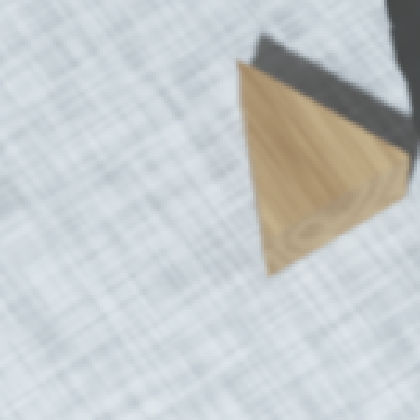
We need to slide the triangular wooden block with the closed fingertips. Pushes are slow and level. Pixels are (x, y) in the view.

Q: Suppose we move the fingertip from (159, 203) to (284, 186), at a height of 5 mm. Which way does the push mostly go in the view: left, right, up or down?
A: right

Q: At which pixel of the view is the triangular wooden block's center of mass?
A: (303, 171)

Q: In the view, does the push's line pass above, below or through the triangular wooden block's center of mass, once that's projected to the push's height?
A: Through it

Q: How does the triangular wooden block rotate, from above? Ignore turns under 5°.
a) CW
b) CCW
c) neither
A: c
